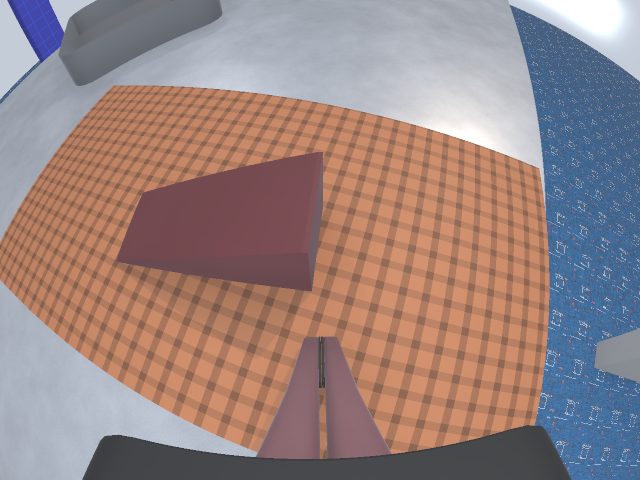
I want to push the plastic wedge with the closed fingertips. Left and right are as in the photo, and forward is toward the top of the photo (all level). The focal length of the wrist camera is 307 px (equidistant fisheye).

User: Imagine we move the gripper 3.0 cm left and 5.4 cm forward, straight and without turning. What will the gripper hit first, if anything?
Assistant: The plastic wedge

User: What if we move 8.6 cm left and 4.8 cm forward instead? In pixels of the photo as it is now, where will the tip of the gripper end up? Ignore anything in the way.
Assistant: (165, 244)

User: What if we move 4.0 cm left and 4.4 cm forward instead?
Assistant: (241, 250)

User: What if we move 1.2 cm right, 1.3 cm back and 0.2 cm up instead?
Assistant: (347, 368)

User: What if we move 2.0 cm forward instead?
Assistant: (320, 297)
